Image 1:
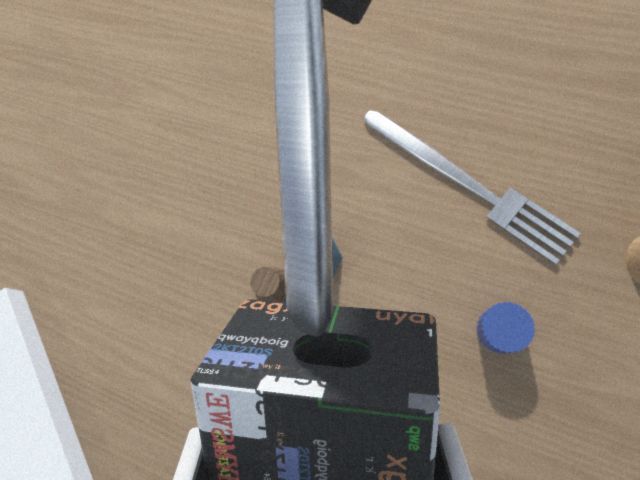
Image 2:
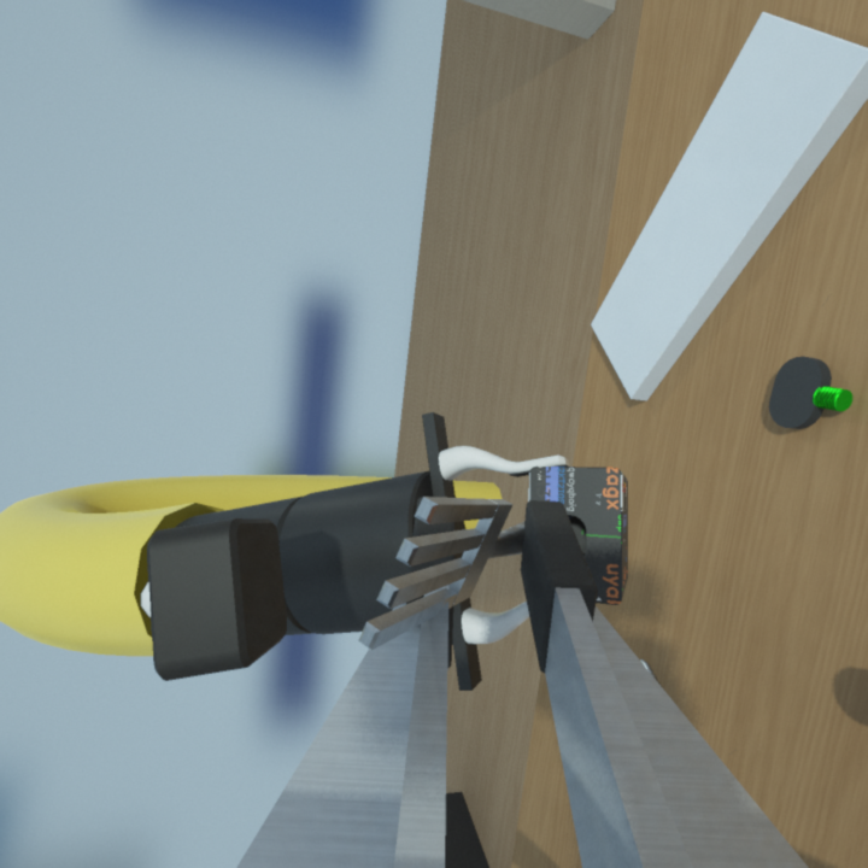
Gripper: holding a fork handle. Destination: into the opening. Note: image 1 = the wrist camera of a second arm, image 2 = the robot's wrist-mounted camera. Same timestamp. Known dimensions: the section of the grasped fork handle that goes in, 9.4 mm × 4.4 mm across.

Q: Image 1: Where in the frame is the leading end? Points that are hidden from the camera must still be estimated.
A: [310, 329]
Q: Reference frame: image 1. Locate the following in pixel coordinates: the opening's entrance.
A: [332, 348]
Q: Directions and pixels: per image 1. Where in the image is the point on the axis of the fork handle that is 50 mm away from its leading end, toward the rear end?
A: [298, 34]
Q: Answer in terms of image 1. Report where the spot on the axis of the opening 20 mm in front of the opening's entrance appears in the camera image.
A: [330, 255]
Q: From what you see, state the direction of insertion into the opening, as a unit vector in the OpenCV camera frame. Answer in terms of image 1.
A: [0.03, 0.92, 0.39]
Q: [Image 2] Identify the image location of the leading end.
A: [555, 528]
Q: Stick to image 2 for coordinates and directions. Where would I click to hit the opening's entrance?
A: [569, 538]
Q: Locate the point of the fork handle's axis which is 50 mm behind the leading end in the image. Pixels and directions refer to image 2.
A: [524, 537]
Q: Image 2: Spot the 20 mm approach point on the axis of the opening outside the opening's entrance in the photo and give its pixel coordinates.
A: [560, 542]
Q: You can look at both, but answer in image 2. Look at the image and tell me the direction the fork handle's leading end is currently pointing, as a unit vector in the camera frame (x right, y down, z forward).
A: [0.37, 0.12, 0.92]
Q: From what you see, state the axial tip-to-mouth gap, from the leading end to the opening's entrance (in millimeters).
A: 6.4 mm
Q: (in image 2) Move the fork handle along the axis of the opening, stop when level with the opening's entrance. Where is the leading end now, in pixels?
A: [558, 527]
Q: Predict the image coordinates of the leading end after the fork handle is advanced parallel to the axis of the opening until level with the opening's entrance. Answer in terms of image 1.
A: [311, 358]
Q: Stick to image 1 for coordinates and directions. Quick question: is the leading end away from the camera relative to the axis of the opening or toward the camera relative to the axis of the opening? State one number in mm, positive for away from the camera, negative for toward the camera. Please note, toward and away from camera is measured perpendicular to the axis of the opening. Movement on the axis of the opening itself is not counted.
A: -2.8
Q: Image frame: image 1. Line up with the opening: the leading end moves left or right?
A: Right
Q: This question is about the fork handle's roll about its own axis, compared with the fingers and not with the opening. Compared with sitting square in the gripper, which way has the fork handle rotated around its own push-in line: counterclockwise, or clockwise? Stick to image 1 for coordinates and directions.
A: It has rotated clockwise, by 24 degrees.
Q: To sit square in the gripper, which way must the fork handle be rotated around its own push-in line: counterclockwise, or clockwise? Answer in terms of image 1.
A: It must be rotated counterclockwise, by 24 degrees.
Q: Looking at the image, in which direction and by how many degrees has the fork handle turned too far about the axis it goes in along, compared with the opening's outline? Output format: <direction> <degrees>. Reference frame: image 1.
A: clockwise 24
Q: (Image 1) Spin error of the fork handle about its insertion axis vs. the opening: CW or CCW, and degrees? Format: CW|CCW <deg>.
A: CW 24
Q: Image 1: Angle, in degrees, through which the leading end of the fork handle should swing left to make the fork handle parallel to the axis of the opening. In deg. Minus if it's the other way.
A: 0
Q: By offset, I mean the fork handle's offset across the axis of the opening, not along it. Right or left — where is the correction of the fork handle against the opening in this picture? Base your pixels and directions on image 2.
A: Right
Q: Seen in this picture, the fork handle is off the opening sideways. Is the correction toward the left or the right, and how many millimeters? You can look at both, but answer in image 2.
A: Toward the right, 3.5 mm
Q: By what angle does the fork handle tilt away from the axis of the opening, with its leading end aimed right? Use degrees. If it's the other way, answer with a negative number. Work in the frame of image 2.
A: -1
